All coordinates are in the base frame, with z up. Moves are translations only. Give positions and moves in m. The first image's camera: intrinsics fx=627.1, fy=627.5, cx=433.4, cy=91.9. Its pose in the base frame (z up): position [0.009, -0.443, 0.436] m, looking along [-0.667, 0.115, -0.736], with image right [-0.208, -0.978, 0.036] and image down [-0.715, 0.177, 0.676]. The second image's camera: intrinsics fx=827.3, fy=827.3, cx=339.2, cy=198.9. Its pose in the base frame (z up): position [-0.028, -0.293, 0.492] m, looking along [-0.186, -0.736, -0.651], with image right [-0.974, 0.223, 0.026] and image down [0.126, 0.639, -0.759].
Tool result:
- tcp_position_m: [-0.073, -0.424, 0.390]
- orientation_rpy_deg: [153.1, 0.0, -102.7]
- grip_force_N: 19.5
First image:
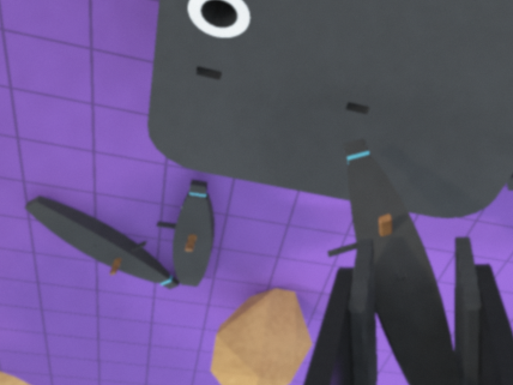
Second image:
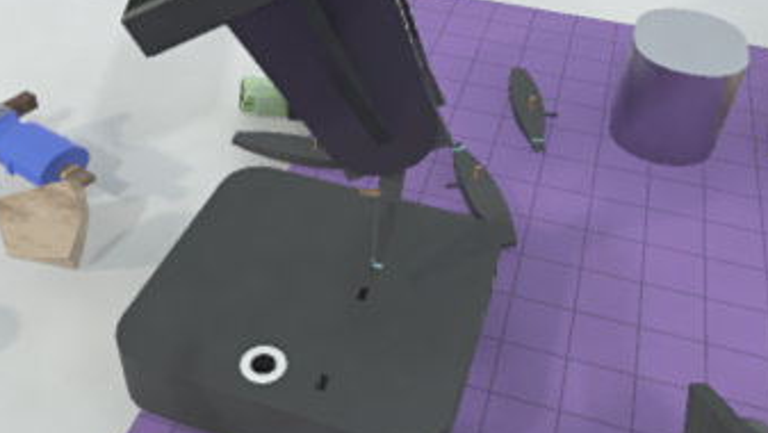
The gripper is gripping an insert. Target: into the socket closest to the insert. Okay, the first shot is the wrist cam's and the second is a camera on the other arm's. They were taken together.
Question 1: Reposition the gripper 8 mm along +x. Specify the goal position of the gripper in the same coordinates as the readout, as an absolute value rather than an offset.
[-0.065, -0.424, 0.390]
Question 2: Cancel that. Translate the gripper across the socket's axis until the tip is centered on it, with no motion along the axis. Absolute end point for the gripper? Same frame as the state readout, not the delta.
[-0.071, -0.425, 0.390]
